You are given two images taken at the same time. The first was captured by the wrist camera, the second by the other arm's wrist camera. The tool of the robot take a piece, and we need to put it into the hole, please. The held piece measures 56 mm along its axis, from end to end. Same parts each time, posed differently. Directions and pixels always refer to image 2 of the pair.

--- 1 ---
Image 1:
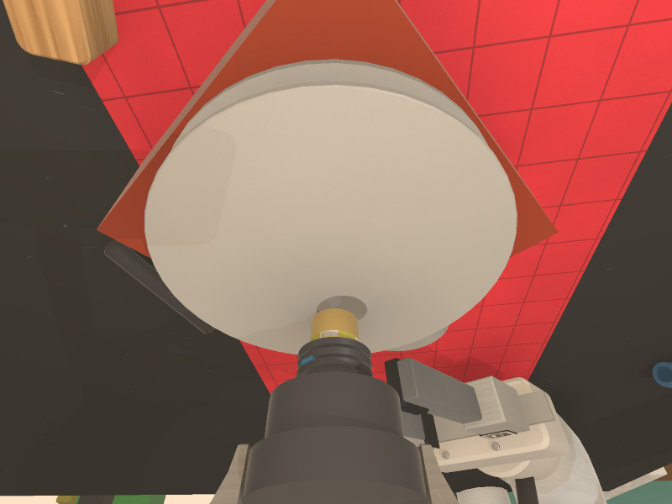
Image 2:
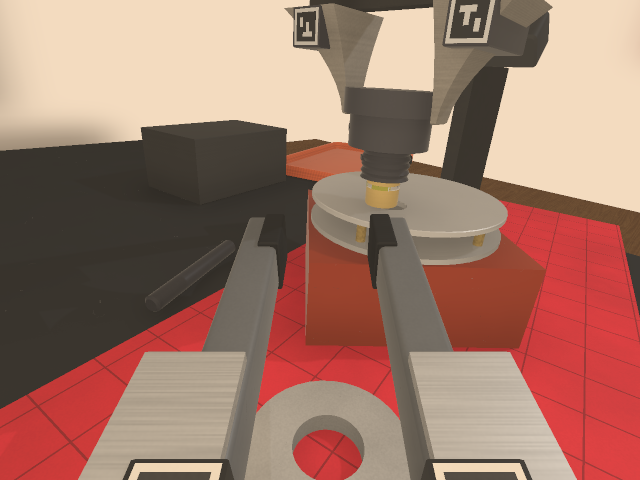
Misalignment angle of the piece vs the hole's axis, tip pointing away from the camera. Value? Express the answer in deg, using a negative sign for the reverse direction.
-1

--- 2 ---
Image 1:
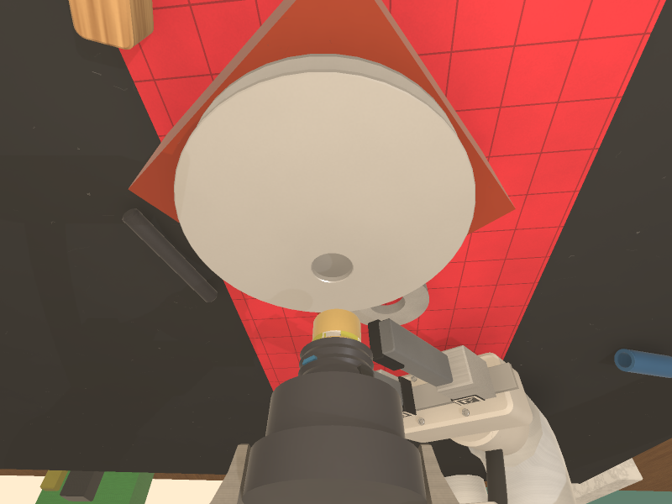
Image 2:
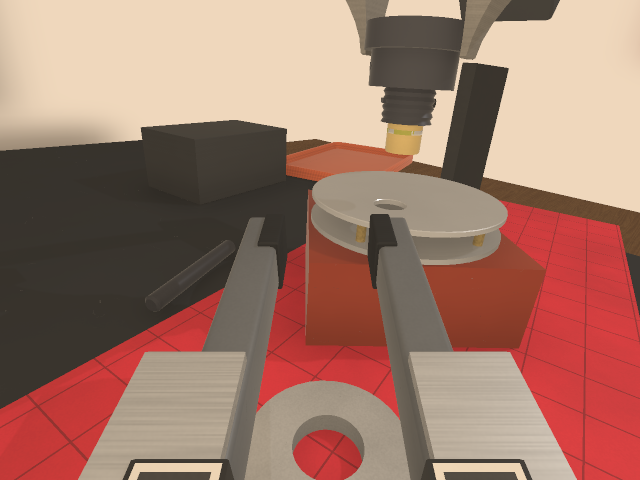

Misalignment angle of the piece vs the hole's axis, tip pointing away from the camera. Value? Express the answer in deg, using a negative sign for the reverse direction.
-1

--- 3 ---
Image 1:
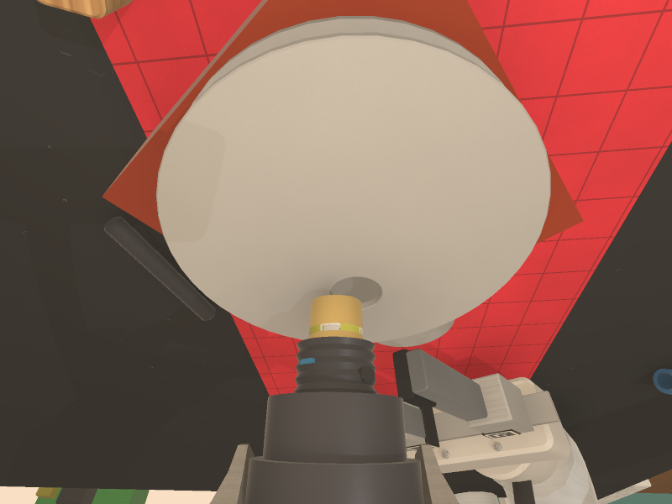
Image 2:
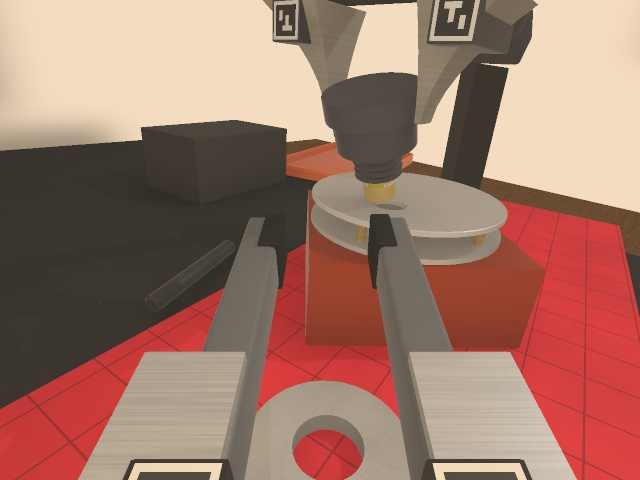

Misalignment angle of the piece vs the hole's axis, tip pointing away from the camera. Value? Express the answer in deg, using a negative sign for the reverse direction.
+17

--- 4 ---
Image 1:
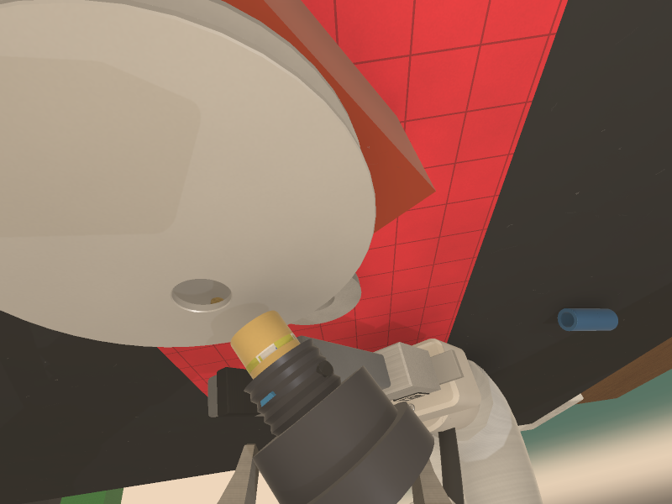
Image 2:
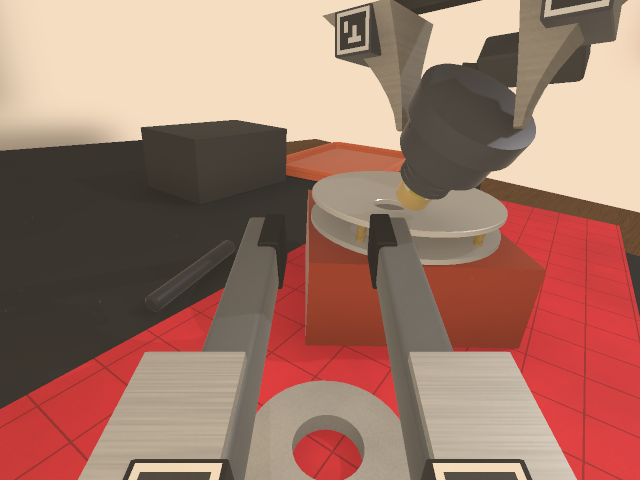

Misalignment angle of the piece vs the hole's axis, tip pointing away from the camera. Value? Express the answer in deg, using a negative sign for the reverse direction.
+29
